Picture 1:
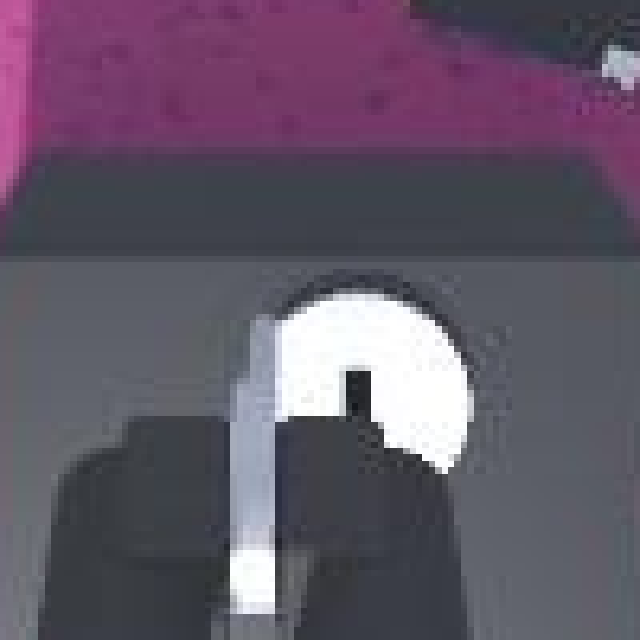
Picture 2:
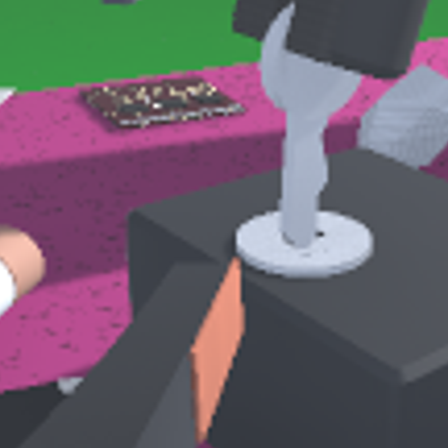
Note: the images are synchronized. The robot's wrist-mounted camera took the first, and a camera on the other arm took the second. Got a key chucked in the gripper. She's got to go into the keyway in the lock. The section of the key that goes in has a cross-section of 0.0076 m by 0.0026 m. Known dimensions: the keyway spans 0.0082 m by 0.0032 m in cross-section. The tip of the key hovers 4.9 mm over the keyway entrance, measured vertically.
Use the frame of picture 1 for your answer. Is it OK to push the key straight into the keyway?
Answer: No. Swing the key's rear end 2 degrees to the right, pivoting on its tip. Shift the key 9.2 mm to the right and 9.8 mm further from the camera. Then slide it straight in.
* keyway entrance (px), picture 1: (357, 405)
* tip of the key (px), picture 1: (266, 341)
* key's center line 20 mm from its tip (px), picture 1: (259, 431)
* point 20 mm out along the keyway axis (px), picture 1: (370, 492)
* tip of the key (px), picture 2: (300, 245)
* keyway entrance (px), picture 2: (304, 237)
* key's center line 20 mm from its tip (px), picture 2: (309, 130)
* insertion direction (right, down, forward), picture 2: [-0.05, 0.92, 0.39]
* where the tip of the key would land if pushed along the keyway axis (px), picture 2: (300, 271)
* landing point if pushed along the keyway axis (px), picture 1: (265, 323)
